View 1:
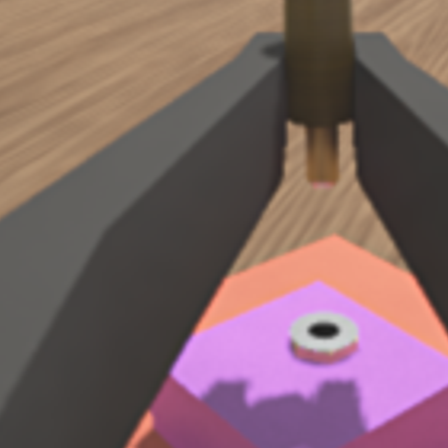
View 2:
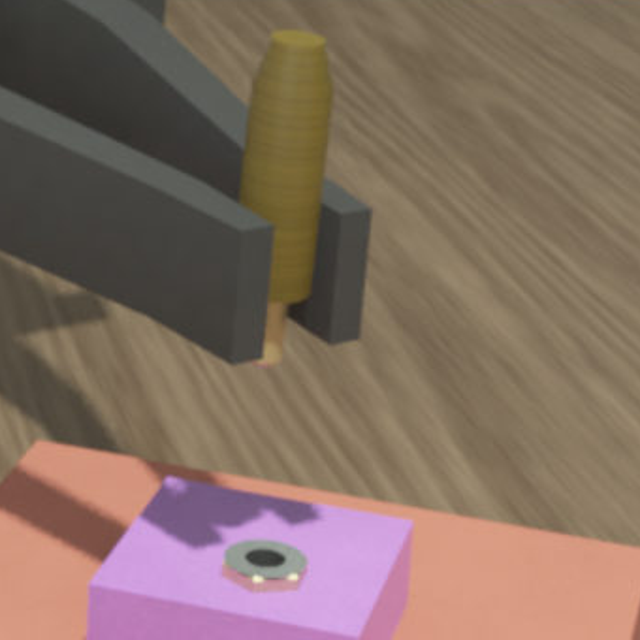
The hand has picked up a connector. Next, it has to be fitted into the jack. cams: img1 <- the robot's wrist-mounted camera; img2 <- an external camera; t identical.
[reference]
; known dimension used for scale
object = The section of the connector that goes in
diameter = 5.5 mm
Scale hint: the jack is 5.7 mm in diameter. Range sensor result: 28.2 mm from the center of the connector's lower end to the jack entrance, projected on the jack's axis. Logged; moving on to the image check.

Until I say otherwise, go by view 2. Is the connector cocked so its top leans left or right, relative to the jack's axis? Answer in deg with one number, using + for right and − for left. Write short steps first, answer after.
Leading end at (261, 360)
30 mm back along its center line: (284, 156)
If it were straight, that would be at (272, 153)
The difference has a component of 12.2 px right
At about 7.41 px/mm, that's 12.2 / 7.41 = 1.6 mm
Its top leans asin(1.6 / 30) = 3° that way, so its leading end points left
So: +3
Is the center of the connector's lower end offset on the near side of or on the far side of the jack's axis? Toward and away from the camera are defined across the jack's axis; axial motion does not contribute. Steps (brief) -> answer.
View 2: leading end at (261, 360), jack at (265, 558)
View 1: leading end at (323, 183), jack at (323, 330)
Let g be the gap along the axis, d the offset away from view 2's camera, and s the offset to the right in view 2
s ≈ -2.0 mm
In view 2 it looks 26.5 mm out along the axis: 0.9 g + 0.45 d = 26.5
In view 1 it looks 22.3 mm out along the axis: 0.85 g - 0.42 d + 0.31 s = 22.3
Solving: g = 28.2 mm, d = 2.5 mm
So: Far side
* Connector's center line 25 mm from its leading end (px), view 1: (318, 32)
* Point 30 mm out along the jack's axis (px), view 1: (323, 164)
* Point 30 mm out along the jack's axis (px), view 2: (276, 357)
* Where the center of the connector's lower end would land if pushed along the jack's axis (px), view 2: (251, 548)
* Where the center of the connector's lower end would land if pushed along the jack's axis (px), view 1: (323, 342)
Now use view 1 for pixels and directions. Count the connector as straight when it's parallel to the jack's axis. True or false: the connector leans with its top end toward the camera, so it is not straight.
False
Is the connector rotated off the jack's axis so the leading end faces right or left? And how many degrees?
Right, 2°
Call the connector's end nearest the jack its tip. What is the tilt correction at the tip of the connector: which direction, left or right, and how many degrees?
Left, 2°
